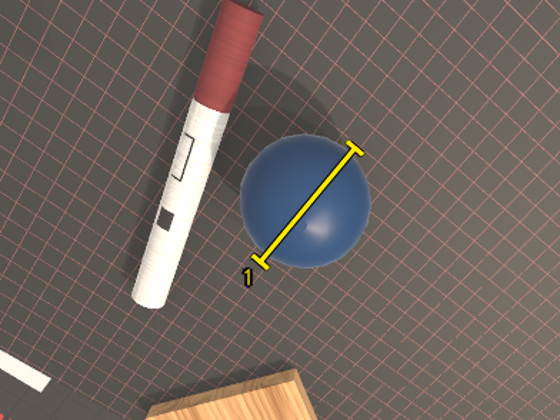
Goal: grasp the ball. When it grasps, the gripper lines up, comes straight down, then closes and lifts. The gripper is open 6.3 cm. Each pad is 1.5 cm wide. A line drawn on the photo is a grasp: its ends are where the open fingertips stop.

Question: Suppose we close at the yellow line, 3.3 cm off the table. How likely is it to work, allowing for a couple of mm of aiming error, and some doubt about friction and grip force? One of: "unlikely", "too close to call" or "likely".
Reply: likely
